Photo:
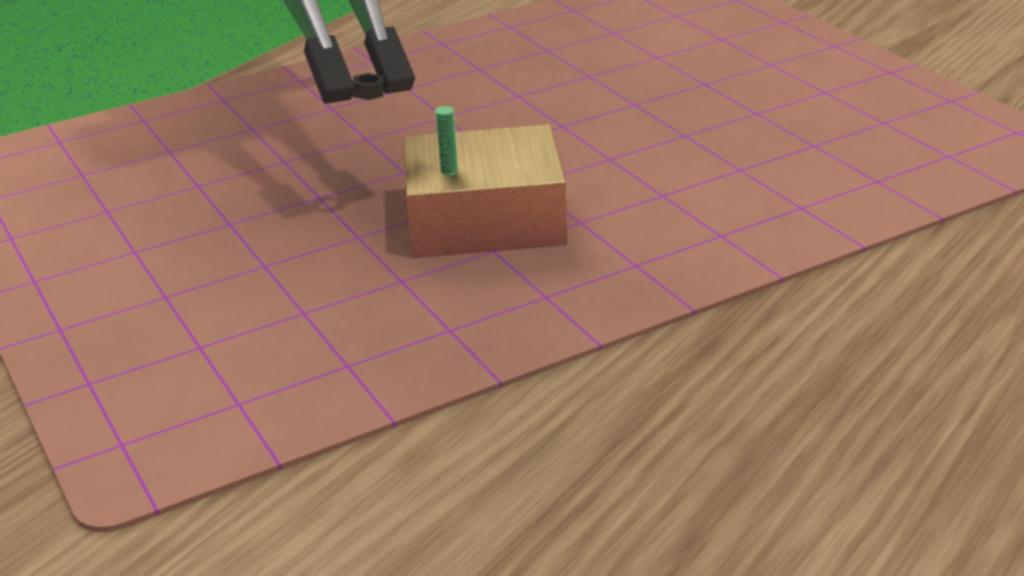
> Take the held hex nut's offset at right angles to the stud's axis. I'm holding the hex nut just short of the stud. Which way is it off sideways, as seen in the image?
Left.
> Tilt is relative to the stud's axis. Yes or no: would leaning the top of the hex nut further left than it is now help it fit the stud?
yes
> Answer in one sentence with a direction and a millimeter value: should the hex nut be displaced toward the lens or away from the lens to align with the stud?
It should be displaced 16 mm toward the lens.
